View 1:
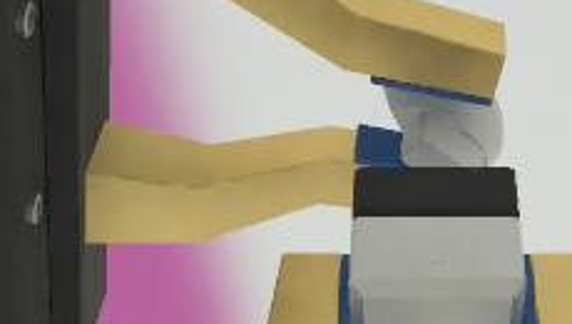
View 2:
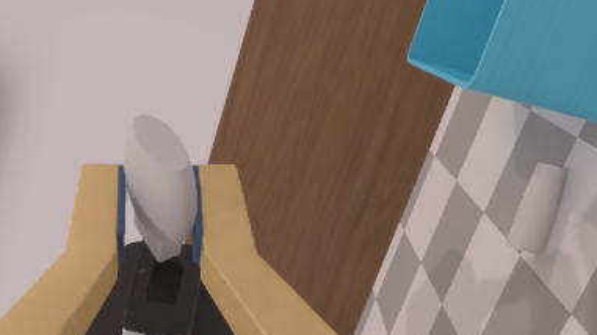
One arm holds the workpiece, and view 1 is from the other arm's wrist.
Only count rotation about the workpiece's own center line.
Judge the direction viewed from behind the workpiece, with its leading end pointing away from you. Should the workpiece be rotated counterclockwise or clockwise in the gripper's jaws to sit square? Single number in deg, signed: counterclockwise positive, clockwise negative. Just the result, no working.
-27.3
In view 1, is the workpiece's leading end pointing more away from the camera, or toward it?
Toward
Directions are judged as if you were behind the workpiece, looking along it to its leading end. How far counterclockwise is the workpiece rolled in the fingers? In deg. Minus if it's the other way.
27.3
